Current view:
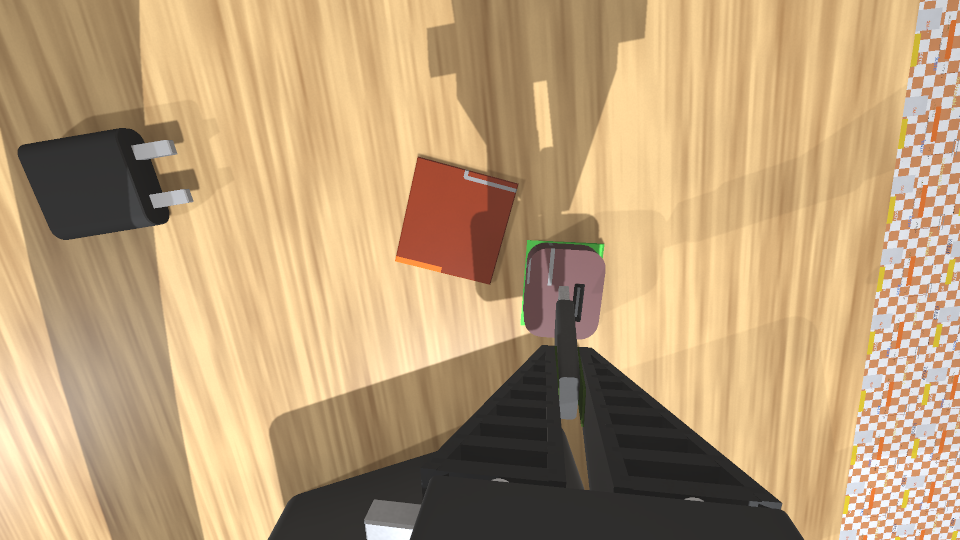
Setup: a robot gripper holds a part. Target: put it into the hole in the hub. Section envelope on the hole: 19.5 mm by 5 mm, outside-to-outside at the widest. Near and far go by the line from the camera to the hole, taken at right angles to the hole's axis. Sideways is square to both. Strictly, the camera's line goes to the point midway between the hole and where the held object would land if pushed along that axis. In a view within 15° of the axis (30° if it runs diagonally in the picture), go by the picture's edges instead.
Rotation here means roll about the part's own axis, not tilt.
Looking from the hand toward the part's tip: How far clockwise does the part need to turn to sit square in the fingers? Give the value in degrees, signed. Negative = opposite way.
0.0
